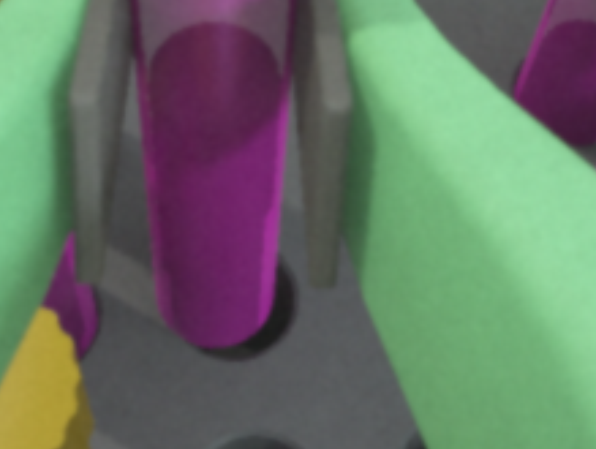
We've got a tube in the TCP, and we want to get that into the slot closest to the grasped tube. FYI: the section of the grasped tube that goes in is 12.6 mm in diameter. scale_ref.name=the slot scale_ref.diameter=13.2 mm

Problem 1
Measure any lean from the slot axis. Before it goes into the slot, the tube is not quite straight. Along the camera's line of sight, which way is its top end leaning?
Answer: Away from the camera
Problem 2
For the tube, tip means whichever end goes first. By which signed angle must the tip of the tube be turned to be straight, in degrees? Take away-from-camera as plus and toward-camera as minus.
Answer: +3°
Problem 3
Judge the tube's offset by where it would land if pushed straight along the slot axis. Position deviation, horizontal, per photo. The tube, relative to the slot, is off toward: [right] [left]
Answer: Left
